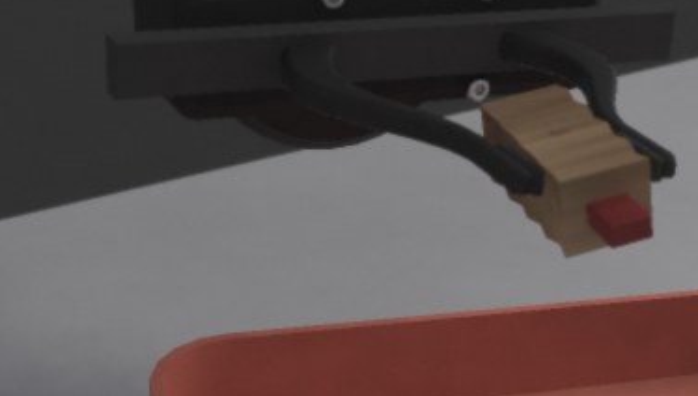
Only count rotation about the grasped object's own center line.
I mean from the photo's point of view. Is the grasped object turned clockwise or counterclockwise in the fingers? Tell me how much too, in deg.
Counterclockwise, 12°
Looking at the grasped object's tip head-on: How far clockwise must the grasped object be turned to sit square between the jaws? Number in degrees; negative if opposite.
12
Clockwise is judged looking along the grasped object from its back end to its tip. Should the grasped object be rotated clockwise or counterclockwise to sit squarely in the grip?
Counterclockwise
